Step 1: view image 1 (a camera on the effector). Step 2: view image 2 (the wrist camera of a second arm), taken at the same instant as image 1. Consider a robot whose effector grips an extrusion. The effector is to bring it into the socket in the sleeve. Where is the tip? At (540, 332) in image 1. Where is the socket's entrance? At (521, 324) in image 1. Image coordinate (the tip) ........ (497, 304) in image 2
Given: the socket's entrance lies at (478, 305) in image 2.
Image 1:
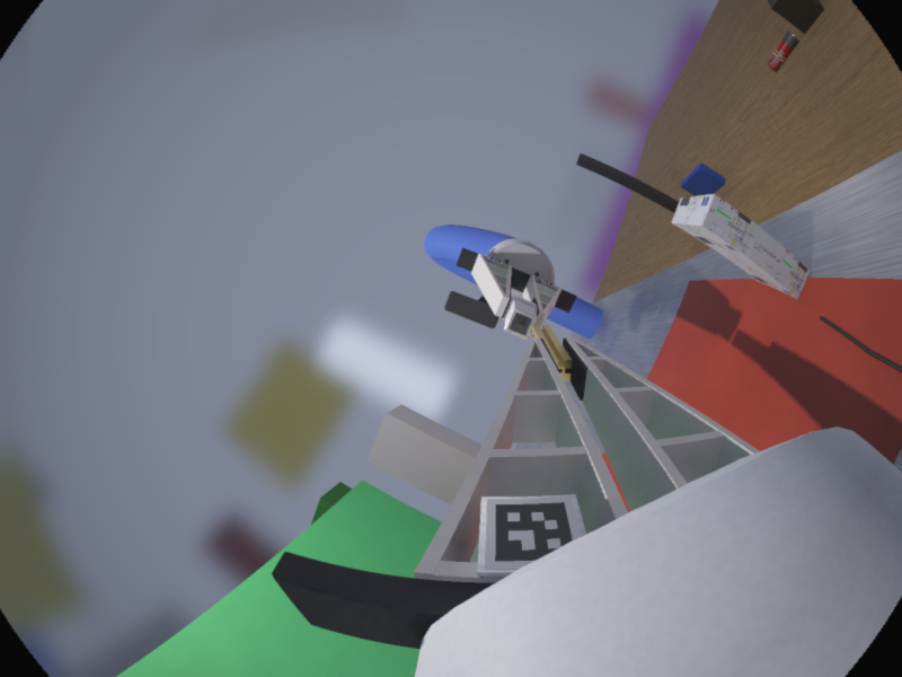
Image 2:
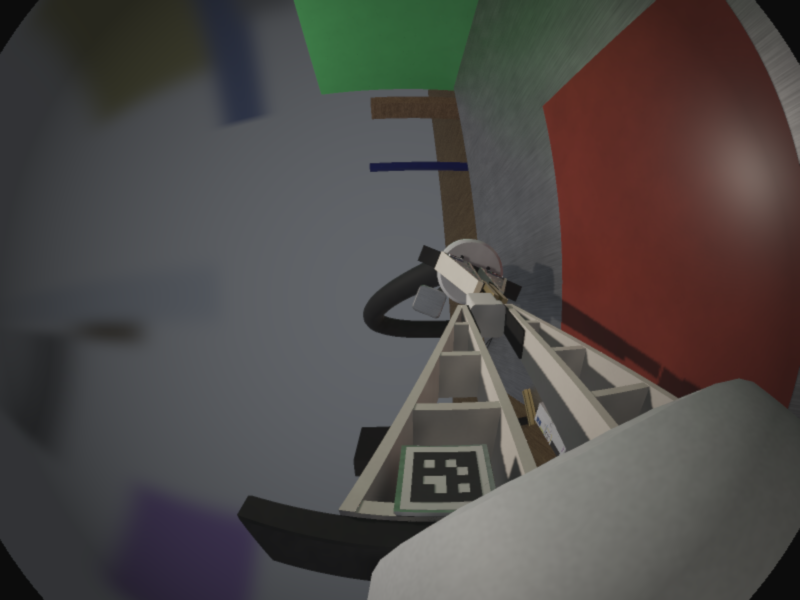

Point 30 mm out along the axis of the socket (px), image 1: (522, 342)
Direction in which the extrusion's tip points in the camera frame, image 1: [0.11, -0.29, 0.95]
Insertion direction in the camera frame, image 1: [0.19, -0.34, 0.92]
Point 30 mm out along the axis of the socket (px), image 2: (471, 292)
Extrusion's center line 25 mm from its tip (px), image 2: (491, 296)
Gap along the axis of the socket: 1.3 mm
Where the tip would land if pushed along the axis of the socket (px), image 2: (498, 304)
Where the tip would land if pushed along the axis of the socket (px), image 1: (539, 332)
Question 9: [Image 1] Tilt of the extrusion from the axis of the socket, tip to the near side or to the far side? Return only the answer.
Far side
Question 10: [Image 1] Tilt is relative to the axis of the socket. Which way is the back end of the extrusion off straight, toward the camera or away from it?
Toward the camera, by 1.9°.
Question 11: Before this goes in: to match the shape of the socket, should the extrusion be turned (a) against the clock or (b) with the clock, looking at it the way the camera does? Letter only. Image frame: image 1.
b
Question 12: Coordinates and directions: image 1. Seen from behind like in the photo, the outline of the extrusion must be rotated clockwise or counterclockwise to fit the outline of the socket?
clockwise
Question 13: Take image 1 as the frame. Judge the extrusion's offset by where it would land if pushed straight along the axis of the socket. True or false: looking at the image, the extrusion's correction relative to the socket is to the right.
False
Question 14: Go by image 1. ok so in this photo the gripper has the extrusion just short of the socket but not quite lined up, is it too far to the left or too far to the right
too far to the right
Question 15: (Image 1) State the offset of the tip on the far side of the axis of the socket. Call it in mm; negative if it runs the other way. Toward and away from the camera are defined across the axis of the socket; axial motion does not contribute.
6.8
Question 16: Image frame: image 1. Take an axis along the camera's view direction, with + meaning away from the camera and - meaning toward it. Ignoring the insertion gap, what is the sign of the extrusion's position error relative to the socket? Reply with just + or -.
+
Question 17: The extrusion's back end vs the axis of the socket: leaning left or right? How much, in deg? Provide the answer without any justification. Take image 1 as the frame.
Right, 4.9°
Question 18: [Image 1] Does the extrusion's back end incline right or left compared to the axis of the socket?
Right
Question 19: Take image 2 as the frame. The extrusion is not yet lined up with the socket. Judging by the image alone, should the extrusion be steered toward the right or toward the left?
Toward the left
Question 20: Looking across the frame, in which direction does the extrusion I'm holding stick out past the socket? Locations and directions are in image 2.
To the right.
